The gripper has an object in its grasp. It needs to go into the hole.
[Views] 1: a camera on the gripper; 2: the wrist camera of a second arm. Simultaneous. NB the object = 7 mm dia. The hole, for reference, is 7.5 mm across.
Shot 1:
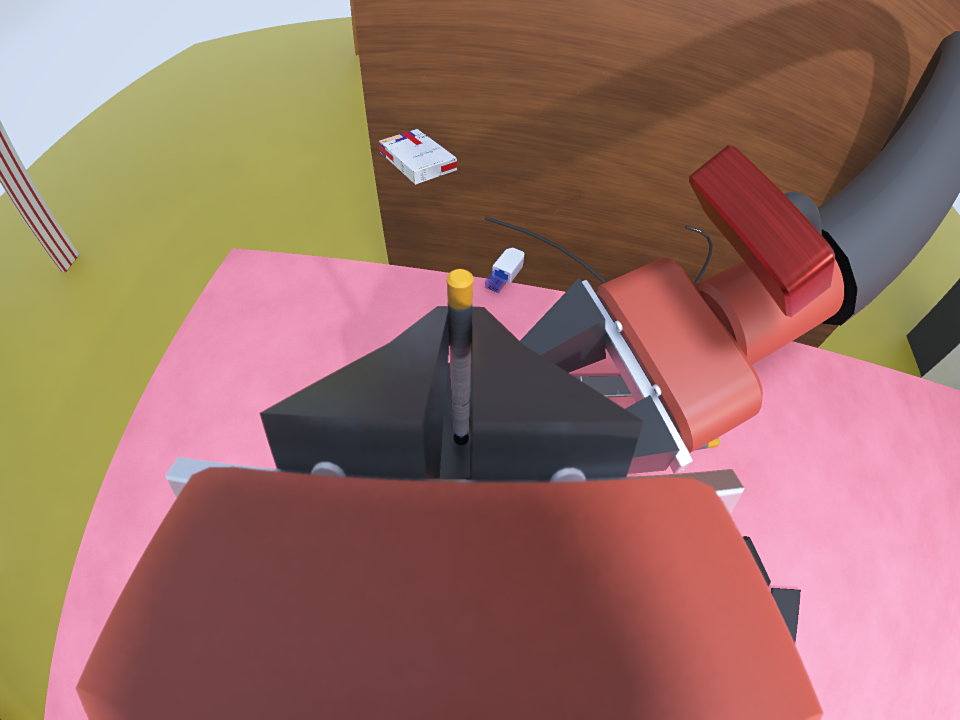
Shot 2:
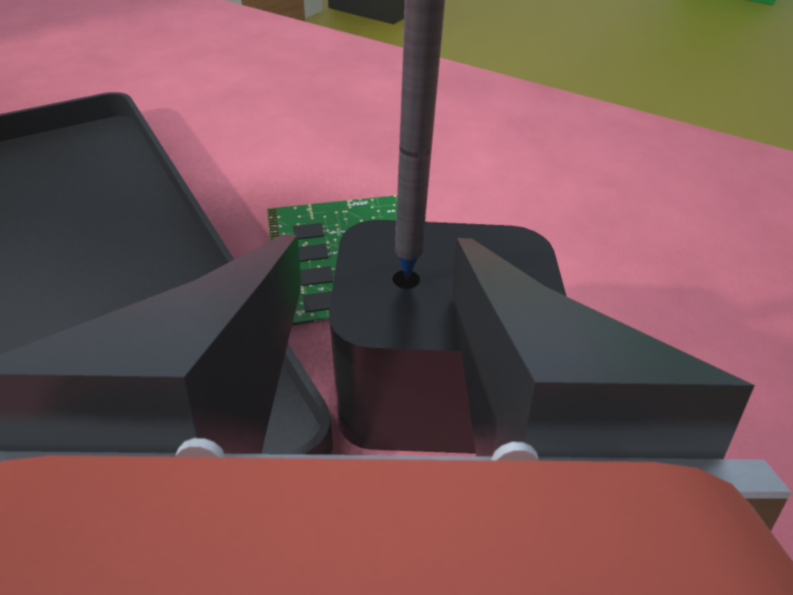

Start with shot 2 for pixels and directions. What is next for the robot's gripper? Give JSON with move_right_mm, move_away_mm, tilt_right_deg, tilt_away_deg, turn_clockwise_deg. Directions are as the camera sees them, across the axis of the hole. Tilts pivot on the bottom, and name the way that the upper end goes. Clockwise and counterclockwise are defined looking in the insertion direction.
{"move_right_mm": -0.2, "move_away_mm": 0.0, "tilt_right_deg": 0, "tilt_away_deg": 0, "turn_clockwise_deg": 0}

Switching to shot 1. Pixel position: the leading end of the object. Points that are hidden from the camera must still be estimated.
[461, 437]

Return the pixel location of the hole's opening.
[461, 438]

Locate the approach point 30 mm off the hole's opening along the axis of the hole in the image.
[460, 409]

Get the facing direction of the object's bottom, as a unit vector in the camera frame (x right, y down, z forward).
[-0.03, 0.55, 0.84]

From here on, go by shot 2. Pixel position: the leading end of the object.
[406, 278]

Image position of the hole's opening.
[406, 279]

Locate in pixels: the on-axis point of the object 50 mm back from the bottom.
[418, 98]

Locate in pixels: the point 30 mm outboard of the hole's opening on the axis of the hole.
[412, 183]

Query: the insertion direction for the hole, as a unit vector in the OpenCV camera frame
[-0.04, 0.69, 0.72]

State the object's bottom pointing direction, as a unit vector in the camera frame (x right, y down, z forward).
[-0.04, 0.69, 0.73]

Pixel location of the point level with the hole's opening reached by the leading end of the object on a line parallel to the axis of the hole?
[406, 279]

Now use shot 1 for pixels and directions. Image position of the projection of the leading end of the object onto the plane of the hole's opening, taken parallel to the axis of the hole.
[461, 437]
